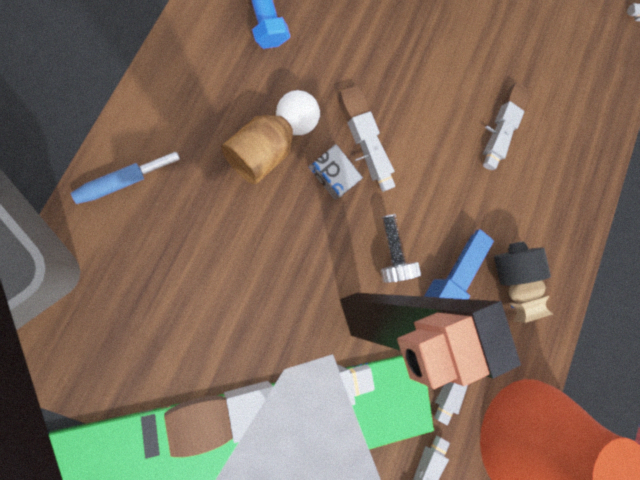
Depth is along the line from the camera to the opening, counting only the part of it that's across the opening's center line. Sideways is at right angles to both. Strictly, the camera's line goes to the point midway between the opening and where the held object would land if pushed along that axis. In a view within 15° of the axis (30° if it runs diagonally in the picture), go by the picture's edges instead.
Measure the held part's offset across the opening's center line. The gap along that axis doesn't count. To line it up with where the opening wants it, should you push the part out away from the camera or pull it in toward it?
Pull in

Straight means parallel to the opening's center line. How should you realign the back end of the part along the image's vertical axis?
Tilt it down

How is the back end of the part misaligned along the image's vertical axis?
Tilted up

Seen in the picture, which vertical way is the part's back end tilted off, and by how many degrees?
Up, 7°

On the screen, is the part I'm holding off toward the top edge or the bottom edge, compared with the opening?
top

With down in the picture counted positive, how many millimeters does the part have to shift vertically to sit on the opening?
1 mm
